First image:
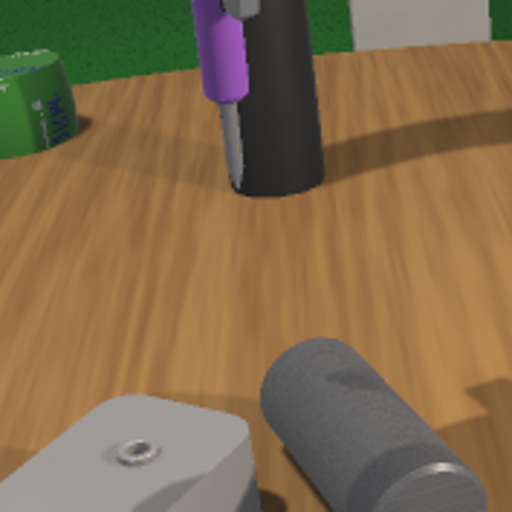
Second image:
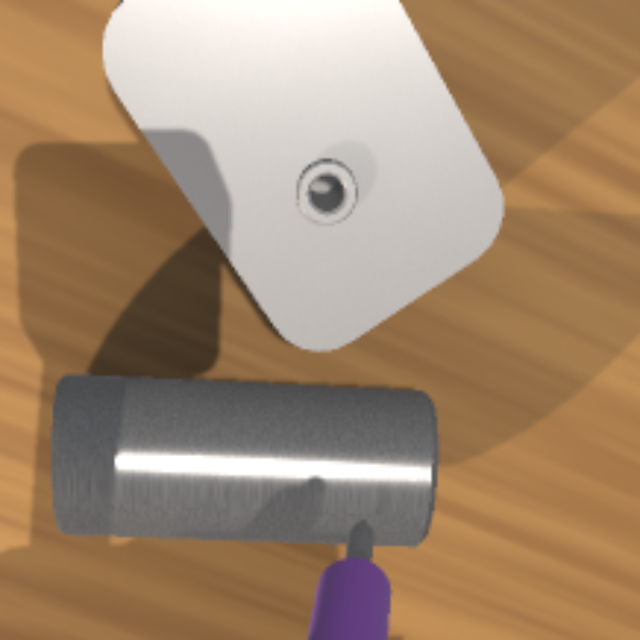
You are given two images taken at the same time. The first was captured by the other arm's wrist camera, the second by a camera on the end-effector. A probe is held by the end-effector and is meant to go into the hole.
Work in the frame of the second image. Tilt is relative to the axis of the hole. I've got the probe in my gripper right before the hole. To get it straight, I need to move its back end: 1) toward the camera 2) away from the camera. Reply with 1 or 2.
2
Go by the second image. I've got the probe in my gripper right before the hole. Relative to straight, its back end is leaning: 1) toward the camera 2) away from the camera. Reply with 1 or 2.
1
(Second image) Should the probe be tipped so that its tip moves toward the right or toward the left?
Its tip should move toward the left.
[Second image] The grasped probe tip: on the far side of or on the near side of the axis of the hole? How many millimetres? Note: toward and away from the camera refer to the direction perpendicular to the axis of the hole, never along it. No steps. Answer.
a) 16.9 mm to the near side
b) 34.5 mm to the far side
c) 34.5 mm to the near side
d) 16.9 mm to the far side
b
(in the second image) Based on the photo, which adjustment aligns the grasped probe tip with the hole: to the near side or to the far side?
near side
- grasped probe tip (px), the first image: (237, 188)
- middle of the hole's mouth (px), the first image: (137, 447)
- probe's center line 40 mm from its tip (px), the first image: (219, 29)
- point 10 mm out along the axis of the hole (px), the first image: (129, 412)
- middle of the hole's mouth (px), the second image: (327, 193)
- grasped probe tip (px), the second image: (363, 520)
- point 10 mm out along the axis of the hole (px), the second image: (332, 206)
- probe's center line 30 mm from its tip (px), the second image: (352, 607)
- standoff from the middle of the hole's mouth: 57.5 mm
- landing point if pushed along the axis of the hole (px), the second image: (333, 393)
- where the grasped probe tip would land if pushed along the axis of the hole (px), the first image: (267, 401)
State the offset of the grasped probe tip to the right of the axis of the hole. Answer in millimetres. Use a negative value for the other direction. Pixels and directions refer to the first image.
+33.7
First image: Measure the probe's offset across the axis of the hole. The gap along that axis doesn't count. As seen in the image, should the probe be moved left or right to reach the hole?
Left
